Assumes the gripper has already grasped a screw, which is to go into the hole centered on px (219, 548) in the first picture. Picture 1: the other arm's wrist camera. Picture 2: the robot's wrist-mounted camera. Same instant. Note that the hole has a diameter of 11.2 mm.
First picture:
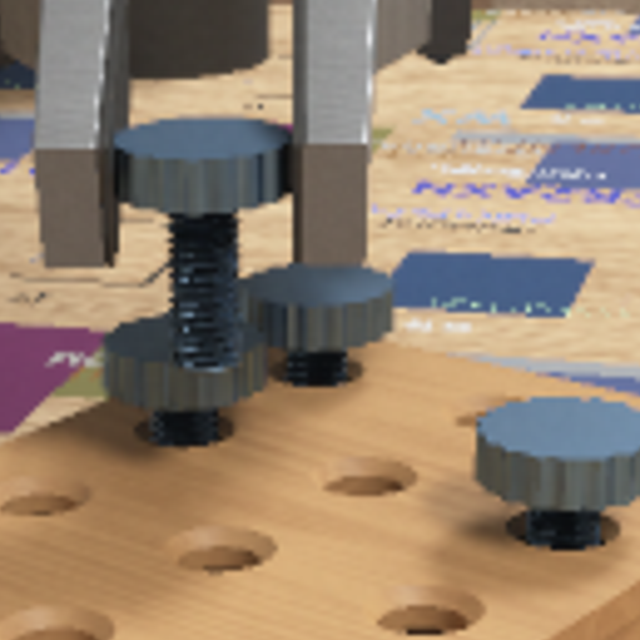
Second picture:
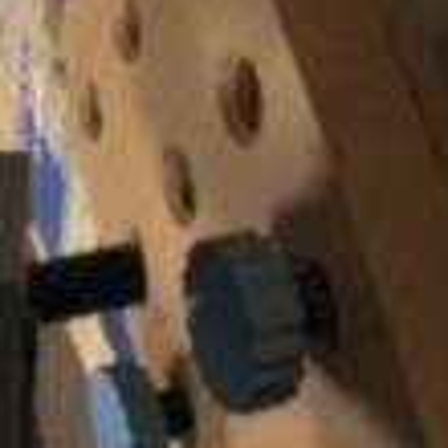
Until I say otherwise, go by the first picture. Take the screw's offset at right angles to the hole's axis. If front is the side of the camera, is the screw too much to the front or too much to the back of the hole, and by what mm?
Too much to the back, 24.7 mm.

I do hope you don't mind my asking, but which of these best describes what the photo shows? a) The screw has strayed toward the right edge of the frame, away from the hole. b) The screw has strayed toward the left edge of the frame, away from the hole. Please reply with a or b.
b

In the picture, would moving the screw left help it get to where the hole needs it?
No
